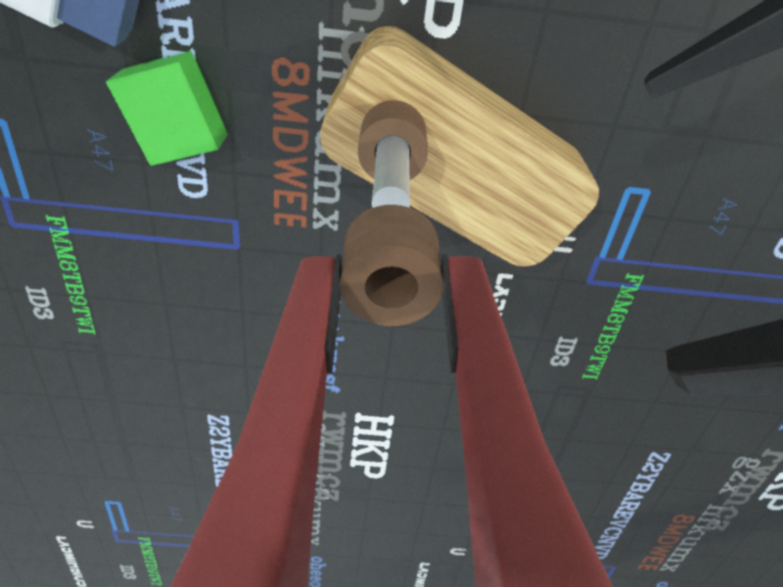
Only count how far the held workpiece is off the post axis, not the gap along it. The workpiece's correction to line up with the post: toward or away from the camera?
Away

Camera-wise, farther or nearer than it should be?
Nearer

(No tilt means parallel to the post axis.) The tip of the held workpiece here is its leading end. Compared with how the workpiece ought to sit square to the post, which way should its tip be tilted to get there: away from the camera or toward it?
Away from the camera

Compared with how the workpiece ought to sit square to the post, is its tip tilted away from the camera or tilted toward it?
Toward it

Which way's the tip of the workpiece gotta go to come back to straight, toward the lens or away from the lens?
Away
